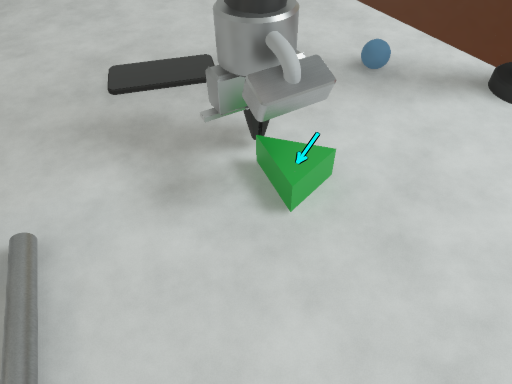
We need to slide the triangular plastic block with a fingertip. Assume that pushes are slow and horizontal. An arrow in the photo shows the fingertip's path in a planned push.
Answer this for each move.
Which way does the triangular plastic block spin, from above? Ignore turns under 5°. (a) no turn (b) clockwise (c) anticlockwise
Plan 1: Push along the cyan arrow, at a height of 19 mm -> a
